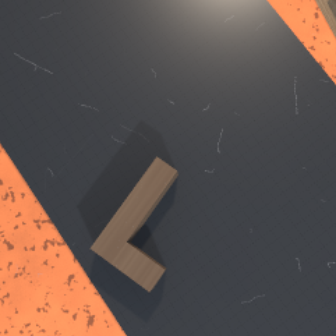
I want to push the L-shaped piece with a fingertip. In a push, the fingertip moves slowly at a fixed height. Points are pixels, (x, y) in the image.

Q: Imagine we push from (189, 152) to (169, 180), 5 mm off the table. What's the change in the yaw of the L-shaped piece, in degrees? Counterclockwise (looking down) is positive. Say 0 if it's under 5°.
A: 0
